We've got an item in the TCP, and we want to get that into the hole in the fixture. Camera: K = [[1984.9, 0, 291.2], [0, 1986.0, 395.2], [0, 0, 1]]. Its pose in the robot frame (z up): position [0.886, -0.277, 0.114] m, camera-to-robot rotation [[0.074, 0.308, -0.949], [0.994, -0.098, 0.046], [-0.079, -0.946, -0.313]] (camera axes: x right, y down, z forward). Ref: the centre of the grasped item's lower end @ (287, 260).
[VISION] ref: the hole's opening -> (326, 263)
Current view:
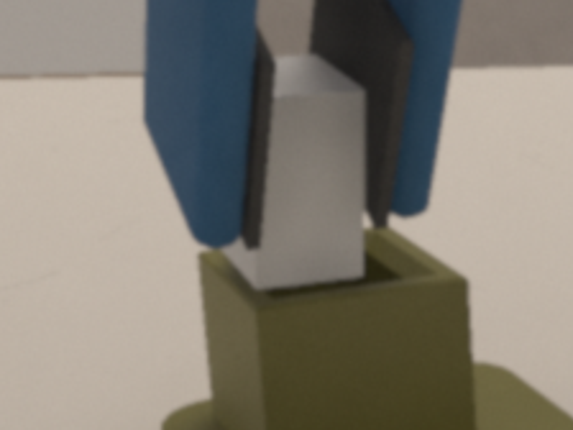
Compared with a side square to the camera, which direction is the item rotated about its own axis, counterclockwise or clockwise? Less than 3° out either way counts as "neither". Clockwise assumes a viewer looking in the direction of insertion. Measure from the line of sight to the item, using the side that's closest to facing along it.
counterclockwise
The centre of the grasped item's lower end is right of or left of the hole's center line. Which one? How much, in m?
left, 0.0043 m
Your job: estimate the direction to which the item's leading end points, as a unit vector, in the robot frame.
[-0.10, -0.06, -0.99]
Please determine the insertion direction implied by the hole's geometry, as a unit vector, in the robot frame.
[0.00, 0.00, -1.00]
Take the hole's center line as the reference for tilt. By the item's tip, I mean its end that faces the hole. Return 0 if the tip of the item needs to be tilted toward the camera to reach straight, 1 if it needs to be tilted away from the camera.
0
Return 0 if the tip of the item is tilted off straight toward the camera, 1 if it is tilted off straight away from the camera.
1
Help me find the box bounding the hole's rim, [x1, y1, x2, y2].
[241, 236, 417, 292]
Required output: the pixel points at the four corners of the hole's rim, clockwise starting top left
(241, 253), (365, 236), (417, 272), (284, 292)
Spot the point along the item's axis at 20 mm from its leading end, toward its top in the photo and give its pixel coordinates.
(285, 80)
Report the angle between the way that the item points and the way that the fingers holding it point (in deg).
24°
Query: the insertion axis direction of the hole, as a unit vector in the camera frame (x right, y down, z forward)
[0.08, 0.95, 0.31]
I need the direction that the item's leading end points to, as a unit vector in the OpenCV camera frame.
[0.01, 0.92, 0.40]
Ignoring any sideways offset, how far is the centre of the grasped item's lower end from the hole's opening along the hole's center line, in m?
0.0012 m
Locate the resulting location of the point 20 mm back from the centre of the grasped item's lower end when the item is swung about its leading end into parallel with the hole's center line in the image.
(272, 77)
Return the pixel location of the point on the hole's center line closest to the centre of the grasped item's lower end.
(325, 252)
